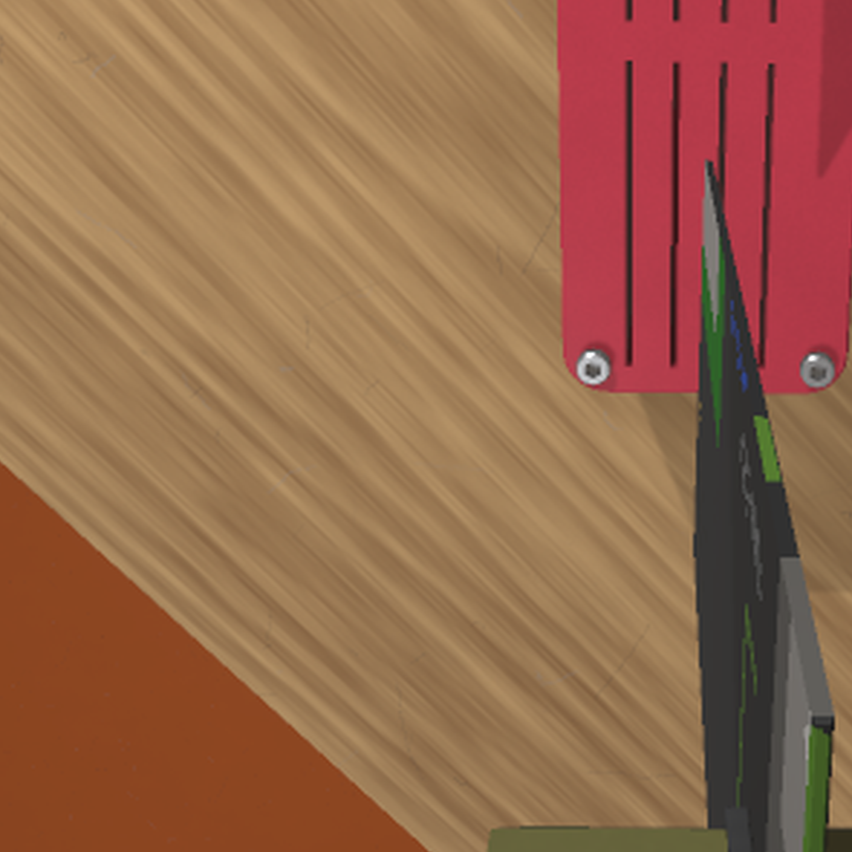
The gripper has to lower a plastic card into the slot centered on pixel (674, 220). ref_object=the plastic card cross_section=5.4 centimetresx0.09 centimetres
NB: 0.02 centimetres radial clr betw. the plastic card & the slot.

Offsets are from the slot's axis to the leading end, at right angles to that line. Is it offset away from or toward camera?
Away
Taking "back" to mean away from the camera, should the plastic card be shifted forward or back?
forward
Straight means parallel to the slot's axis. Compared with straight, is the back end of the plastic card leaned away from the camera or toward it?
Toward the camera
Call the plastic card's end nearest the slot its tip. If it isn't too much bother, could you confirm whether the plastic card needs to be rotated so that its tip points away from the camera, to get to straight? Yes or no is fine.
No
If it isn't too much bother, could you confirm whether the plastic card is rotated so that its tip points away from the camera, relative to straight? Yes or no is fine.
Yes
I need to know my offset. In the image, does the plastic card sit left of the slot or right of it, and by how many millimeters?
Right of it, 3.9 mm
